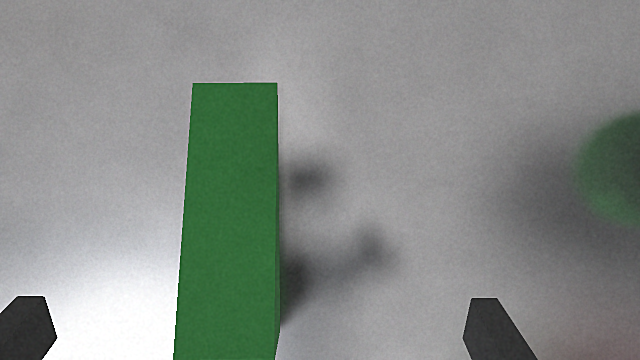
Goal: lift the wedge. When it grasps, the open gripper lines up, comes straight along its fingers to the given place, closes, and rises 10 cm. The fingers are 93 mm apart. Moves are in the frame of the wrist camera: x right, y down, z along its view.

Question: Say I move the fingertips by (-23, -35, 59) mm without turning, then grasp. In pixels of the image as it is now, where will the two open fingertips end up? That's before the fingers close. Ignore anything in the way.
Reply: (91, 168) and (349, 171)

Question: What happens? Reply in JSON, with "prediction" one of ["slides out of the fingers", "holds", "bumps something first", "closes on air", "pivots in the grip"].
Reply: {"prediction": "closes on air"}
